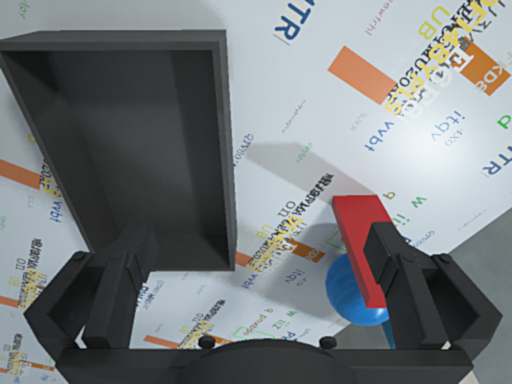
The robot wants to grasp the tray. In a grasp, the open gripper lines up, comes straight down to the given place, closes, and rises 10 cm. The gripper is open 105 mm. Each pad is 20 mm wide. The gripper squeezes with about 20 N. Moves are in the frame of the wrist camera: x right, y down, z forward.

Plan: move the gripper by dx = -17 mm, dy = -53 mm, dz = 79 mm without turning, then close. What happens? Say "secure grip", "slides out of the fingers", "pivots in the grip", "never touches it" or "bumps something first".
secure grip

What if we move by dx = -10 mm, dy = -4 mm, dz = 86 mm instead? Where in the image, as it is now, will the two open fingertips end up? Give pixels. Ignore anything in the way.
[179, 213] and [312, 214]

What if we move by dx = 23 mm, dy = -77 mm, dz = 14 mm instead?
[207, 88] and [399, 90]

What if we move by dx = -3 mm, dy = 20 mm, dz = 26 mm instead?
[165, 262] and [344, 263]

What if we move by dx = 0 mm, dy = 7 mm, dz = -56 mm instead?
[91, 284] and [436, 286]

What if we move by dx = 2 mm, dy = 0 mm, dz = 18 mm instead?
[170, 230] and [358, 231]

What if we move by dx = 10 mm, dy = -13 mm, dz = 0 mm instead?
[175, 209] and [387, 211]

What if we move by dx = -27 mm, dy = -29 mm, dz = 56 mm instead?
[144, 180] and [297, 181]

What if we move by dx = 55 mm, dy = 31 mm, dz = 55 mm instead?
[263, 268] and [416, 269]
